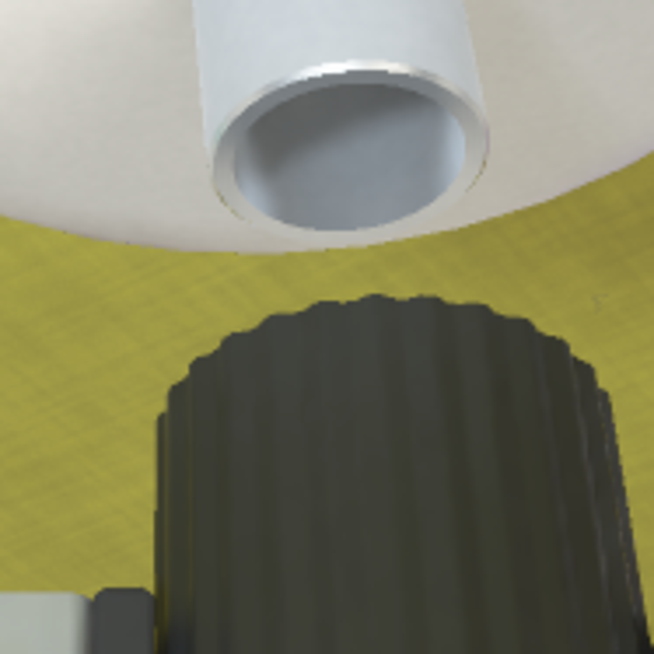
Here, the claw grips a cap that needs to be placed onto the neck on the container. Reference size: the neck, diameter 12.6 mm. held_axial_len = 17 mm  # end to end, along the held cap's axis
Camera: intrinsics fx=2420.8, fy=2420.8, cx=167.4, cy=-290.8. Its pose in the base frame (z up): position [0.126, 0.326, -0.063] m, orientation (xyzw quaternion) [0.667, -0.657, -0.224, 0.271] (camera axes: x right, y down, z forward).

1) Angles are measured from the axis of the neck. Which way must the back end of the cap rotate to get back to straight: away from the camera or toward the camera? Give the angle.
Away from the camera, 3°
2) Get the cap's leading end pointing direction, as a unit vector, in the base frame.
[-0.04, -0.06, -1.00]
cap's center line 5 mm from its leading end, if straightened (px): x=398, y=546
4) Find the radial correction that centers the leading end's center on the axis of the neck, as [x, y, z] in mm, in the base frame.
[5.6, 0.7, 0.0]
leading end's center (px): x=383, y=438
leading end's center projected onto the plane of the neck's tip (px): x=355, y=236
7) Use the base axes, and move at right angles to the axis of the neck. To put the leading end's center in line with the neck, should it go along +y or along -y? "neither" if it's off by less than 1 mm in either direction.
neither
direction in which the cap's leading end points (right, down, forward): [0.00, -0.62, 0.78]
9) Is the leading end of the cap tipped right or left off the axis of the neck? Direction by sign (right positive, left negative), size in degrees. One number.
3
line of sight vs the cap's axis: 55°
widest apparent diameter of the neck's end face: 284 px
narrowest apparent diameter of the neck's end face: 177 px
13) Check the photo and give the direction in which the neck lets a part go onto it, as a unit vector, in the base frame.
[0.00, 0.00, -1.00]
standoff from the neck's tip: 10 mm
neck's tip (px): x=349, y=159
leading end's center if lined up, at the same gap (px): x=378, y=362
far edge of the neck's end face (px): x=361, y=244
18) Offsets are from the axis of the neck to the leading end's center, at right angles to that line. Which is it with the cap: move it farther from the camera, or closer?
Move it closer to the camera, 6 mm.
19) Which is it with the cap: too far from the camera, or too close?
Too far from the camera, 6 mm.
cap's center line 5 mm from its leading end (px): x=391, y=543
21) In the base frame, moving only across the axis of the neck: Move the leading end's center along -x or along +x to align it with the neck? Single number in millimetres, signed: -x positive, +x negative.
-6
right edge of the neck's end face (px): x=491, y=140
